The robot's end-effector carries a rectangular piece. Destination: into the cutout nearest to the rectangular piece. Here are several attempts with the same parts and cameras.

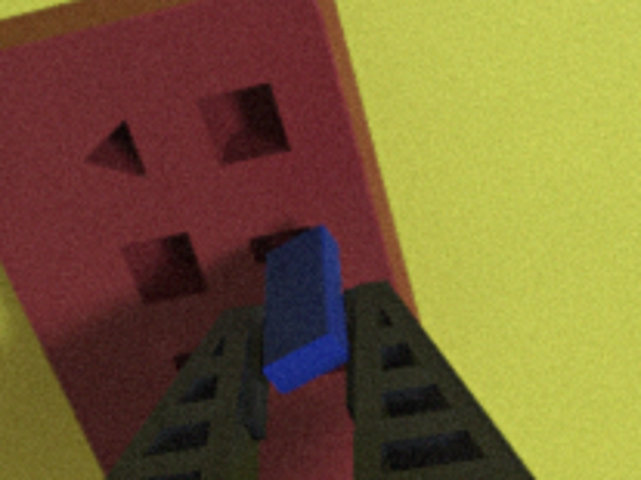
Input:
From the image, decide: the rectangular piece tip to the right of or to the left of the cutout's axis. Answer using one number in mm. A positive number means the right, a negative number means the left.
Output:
2.9

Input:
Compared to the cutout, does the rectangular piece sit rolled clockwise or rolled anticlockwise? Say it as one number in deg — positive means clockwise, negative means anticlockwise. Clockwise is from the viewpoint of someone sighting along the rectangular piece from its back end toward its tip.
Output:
-17

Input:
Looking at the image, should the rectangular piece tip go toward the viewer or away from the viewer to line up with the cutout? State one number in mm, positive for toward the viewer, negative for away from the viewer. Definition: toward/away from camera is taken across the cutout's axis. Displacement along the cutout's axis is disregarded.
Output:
-4.3

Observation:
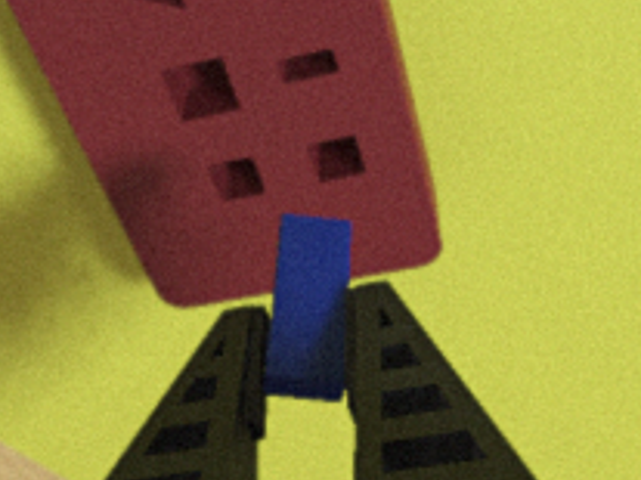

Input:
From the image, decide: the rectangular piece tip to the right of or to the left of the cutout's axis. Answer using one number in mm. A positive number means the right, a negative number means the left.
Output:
1.8

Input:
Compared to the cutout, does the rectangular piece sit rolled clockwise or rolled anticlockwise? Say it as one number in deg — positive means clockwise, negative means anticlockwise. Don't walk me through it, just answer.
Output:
21

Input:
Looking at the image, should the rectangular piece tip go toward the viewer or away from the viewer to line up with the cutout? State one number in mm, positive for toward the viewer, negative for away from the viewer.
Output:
0.4

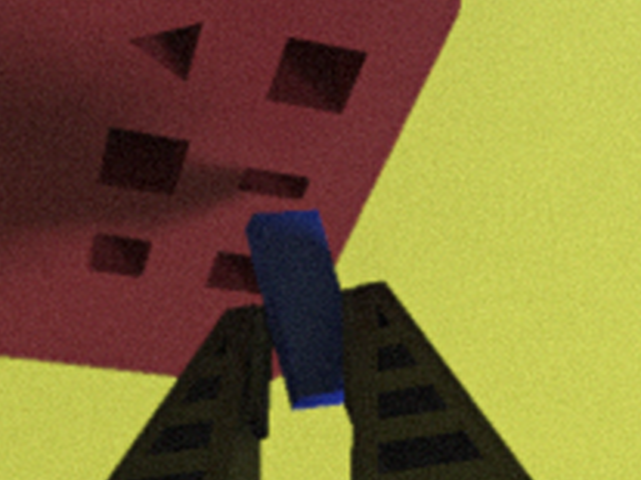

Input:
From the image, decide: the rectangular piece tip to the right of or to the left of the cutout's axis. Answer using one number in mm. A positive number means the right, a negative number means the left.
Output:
0.8

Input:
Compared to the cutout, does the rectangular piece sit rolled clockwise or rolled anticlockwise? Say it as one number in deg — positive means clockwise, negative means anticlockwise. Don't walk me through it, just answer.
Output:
-1

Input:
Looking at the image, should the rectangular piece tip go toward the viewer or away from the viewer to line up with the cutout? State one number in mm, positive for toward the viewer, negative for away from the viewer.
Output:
-2.4
